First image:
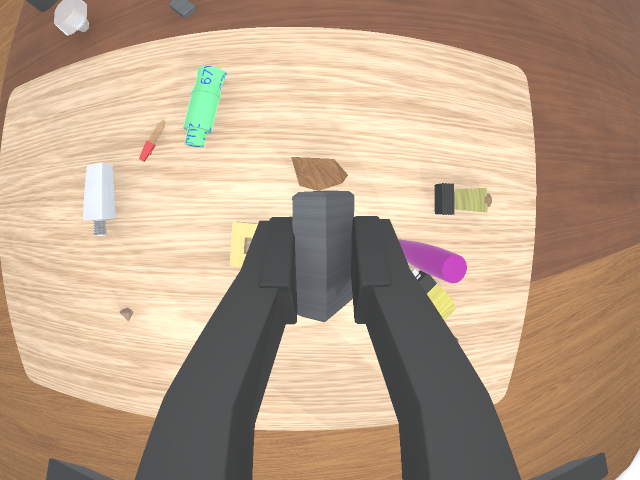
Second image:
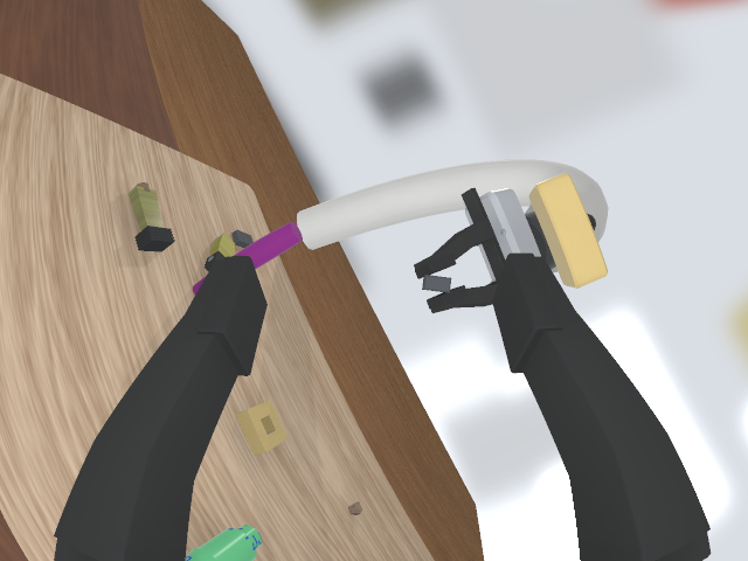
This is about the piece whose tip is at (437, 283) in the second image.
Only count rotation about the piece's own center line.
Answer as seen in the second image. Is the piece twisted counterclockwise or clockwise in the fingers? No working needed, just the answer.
Clockwise
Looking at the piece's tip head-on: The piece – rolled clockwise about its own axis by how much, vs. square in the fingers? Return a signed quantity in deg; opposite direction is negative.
28.6
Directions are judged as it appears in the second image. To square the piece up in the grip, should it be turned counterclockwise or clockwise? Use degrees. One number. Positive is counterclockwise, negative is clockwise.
28.6
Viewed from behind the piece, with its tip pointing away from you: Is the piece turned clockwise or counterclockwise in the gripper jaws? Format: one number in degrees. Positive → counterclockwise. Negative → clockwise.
28.6
